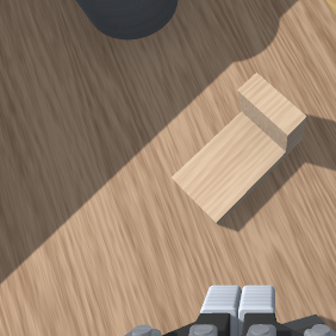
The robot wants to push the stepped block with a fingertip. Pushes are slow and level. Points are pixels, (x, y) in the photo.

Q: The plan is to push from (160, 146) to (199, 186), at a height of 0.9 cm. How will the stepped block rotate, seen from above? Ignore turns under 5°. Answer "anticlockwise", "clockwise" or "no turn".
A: anticlockwise
